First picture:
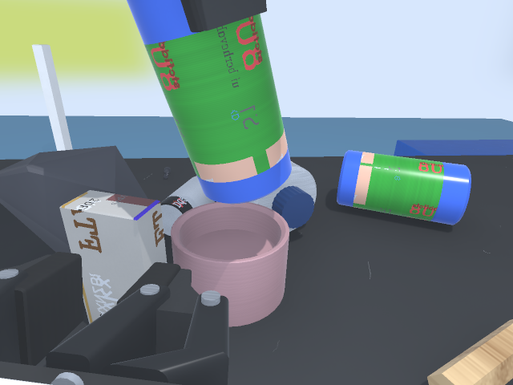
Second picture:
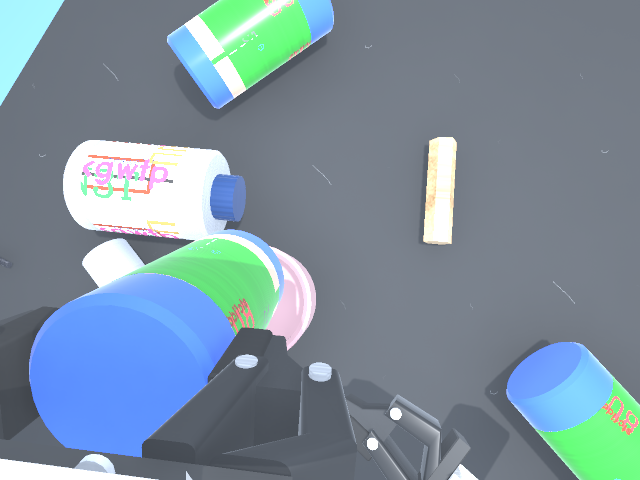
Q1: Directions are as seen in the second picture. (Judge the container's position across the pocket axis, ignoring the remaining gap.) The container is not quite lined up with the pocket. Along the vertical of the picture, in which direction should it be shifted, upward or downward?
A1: Downward
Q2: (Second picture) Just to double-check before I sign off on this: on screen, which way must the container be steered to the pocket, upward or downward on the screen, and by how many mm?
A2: Downward, 11.4 mm
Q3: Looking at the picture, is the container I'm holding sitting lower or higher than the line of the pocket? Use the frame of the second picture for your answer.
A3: higher
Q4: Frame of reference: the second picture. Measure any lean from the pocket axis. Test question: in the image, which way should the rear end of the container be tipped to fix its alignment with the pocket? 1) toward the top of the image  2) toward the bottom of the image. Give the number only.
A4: 1
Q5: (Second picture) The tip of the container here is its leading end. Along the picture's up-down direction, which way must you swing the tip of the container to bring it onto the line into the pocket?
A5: Downward
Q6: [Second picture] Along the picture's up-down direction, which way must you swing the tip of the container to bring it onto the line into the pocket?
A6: Downward
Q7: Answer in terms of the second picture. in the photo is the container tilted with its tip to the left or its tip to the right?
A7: right
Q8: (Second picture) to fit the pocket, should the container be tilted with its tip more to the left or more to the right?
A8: left
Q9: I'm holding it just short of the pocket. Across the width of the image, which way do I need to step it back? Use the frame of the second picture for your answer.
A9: To the right.
